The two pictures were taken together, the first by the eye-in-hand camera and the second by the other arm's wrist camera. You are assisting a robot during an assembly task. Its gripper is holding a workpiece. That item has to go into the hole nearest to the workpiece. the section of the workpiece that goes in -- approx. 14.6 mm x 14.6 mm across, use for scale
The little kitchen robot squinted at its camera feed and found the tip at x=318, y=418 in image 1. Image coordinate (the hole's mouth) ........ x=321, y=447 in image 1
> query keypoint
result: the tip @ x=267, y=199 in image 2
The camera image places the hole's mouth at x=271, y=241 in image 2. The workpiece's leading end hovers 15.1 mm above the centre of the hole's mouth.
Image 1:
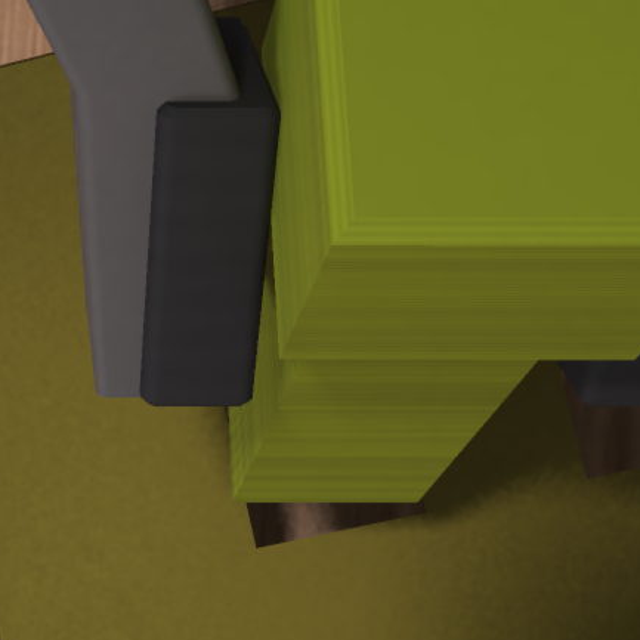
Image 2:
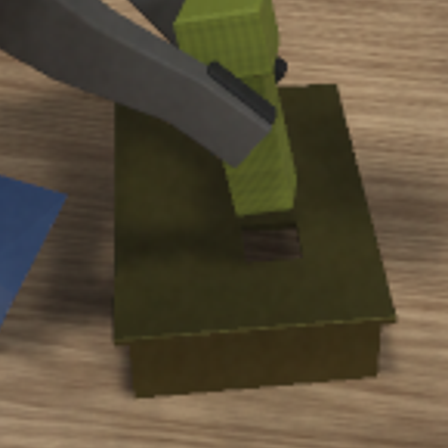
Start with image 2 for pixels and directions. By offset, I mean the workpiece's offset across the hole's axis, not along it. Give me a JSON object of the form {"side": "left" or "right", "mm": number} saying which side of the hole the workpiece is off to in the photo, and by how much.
{"side": "left", "mm": 1}
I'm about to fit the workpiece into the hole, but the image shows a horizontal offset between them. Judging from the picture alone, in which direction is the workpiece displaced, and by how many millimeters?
Left, 1 mm.
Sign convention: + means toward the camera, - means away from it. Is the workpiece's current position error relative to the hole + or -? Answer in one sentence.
The error is +.
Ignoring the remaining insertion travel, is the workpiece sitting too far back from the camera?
No.
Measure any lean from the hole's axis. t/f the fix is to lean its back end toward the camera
true
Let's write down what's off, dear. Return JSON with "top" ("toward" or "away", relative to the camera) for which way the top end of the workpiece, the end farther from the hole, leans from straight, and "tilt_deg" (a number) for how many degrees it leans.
{"top": "away", "tilt_deg": 10}
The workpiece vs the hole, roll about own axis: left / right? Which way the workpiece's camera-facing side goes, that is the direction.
Left
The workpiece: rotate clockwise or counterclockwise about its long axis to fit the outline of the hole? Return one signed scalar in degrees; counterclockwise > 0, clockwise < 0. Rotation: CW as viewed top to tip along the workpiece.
11
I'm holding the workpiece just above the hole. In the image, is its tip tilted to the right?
Yes
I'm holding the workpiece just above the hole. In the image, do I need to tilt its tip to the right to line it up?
No
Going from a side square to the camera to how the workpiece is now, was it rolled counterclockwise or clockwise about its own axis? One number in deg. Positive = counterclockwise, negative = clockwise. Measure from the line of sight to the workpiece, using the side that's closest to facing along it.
-13
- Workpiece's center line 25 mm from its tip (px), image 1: x=388, y=294
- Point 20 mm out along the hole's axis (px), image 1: x=332, y=421
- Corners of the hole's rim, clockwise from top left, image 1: x=219, y=384, x=386, y=347, x=426, y=512, x=256, y=548
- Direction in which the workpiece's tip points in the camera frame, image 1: [0.01, 0.31, 0.95]
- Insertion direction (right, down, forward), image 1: [0.16, 0.10, 0.98]
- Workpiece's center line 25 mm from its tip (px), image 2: x=247, y=113
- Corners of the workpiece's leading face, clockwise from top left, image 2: x=246, y=190, x=295, y=183, x=290, y=209, x=239, y=215
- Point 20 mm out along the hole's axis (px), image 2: x=271, y=182
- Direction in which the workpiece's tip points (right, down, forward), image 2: [0.16, 0.87, 0.47]
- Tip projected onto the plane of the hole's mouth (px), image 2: x=268, y=243
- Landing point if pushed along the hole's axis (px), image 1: x=311, y=438
